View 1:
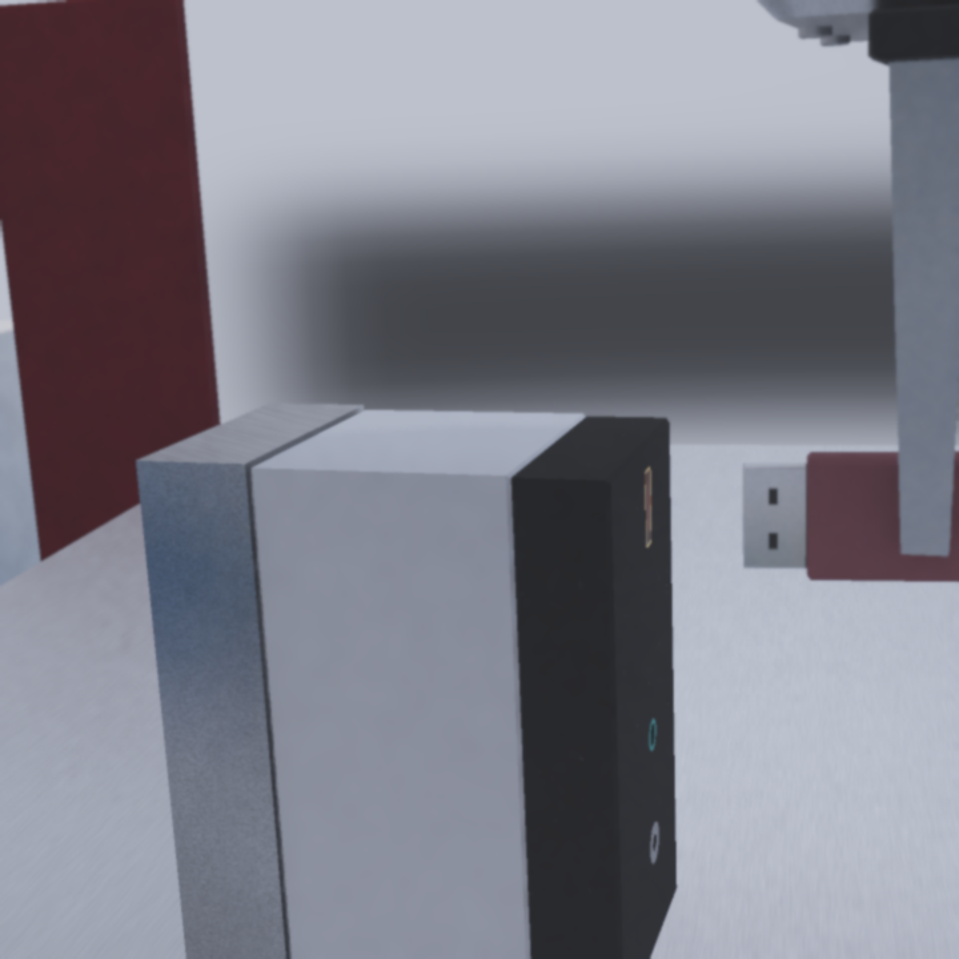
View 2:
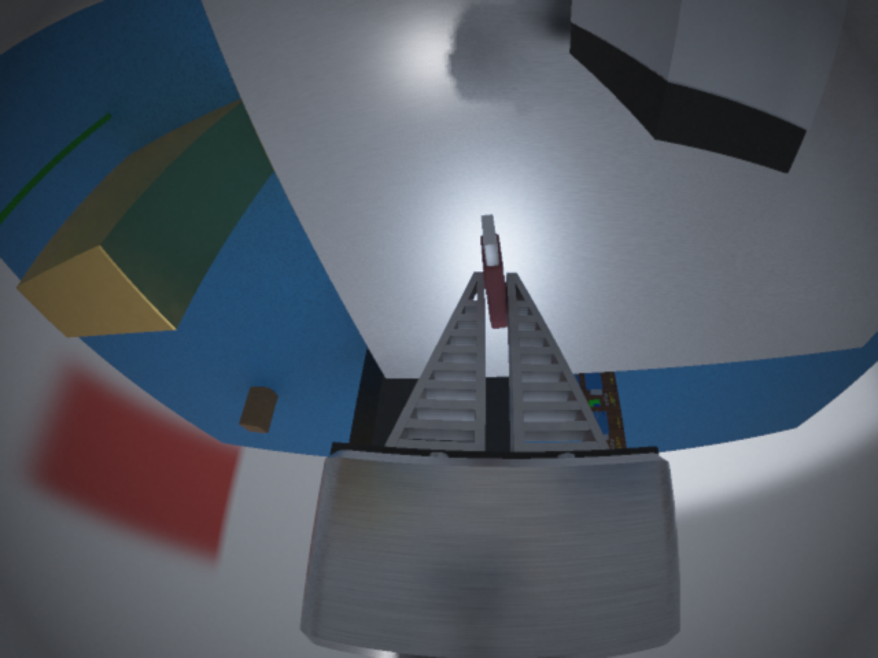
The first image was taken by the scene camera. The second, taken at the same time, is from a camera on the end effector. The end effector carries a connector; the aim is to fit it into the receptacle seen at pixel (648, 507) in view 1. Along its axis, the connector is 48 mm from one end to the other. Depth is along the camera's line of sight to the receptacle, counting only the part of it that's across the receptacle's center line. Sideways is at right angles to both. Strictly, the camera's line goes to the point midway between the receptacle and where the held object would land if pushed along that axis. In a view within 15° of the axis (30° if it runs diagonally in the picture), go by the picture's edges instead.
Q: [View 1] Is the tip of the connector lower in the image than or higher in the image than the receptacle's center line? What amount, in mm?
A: 1 mm lower
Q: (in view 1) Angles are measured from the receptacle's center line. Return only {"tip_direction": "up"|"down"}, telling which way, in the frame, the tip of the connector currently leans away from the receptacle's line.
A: {"tip_direction": "down"}
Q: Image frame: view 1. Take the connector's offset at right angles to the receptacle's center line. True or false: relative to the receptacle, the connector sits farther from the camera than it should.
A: False
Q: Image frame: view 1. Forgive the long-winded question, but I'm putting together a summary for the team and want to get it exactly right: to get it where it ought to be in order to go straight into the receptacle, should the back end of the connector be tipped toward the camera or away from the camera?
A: Toward
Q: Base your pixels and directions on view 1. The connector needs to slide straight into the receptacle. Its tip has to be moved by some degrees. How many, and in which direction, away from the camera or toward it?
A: 7 degrees, away from the camera.
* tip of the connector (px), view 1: (742,515)
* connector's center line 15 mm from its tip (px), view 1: (834,515)
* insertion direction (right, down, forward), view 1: [-0.95, -0.03, 0.31]
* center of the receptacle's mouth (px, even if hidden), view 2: (718,140)
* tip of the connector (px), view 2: (488,228)
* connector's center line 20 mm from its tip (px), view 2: (493,267)
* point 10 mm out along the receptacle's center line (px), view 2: (711,160)
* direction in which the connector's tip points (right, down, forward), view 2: [-0.19, -0.58, -0.79]
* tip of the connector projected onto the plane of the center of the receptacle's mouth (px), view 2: (490,135)
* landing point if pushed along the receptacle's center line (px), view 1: (536,507)
